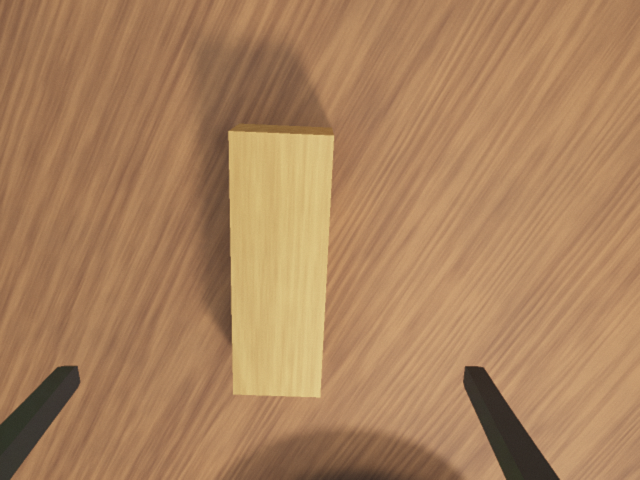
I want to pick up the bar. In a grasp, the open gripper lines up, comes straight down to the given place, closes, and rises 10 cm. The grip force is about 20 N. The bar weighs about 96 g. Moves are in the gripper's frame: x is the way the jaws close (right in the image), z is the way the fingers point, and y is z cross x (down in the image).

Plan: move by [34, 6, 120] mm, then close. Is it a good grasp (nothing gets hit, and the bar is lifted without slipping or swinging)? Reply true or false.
false

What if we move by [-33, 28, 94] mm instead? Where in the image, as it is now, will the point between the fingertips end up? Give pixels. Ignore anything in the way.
[218, 303]
